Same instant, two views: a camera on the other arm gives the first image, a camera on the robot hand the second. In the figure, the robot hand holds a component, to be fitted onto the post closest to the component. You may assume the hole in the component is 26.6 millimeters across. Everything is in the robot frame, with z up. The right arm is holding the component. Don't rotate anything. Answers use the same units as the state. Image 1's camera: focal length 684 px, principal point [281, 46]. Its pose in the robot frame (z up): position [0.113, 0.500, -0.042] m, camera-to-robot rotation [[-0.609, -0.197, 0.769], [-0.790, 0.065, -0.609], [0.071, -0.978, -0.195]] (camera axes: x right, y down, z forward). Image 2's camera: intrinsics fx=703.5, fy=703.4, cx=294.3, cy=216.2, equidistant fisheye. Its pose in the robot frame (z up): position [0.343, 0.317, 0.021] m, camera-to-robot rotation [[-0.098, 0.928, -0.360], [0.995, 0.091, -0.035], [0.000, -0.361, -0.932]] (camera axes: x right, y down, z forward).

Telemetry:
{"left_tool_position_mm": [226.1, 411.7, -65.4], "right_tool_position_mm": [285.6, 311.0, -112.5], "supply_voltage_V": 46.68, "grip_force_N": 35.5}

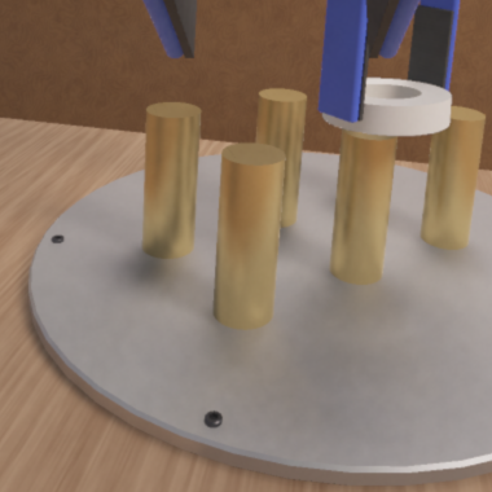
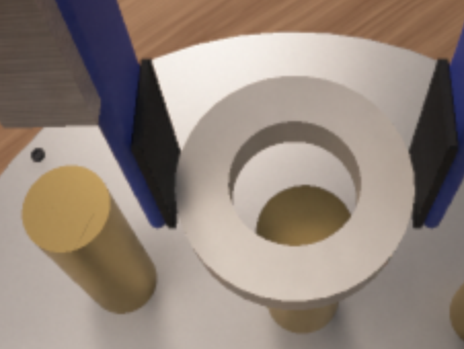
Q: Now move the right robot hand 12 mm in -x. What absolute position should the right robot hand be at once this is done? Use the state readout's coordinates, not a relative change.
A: [273.6, 311.0, -112.5]
